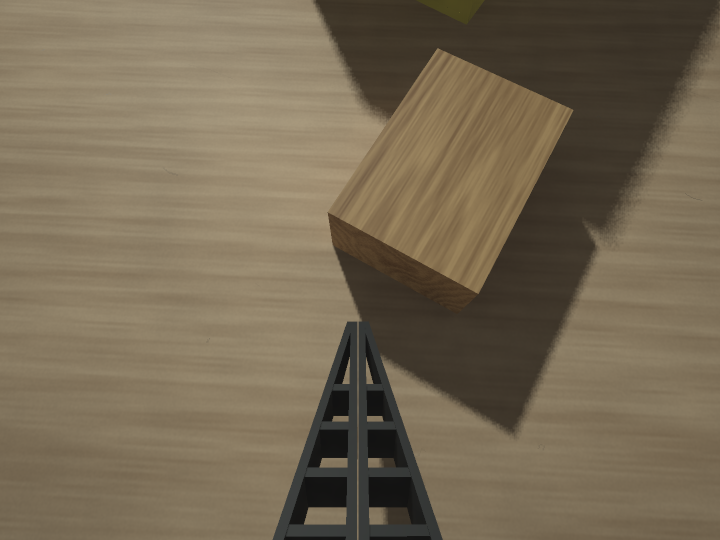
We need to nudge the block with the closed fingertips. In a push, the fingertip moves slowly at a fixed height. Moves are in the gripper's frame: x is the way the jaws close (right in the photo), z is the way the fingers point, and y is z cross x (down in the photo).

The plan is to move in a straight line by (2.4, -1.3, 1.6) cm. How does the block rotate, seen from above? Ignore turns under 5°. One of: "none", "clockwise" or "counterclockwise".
counterclockwise
